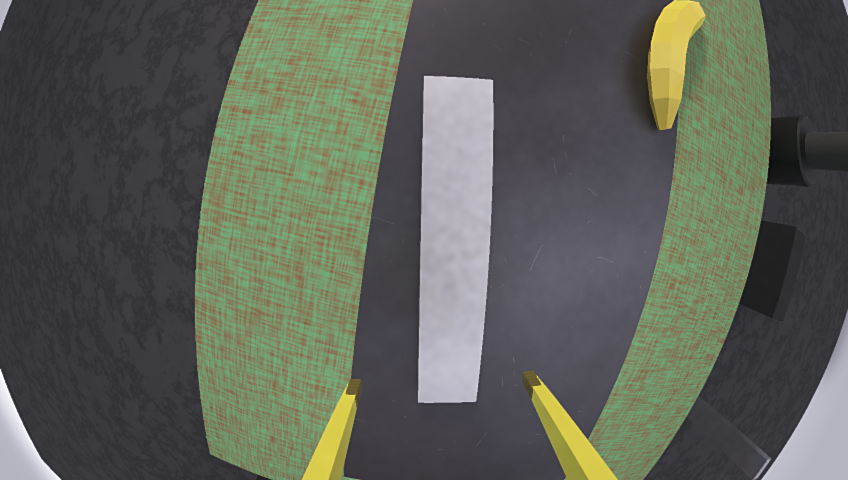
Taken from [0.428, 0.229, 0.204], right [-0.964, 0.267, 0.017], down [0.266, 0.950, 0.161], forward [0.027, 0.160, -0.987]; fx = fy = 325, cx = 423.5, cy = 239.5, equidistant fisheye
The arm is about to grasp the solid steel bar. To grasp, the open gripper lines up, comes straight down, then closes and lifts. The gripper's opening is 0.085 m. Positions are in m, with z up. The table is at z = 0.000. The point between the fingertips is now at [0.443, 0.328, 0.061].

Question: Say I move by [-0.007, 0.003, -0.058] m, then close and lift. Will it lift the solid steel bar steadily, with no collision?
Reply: No

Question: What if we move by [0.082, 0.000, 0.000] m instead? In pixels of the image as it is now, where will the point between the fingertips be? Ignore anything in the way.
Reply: [303, 408]

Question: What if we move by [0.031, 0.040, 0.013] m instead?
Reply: [408, 460]
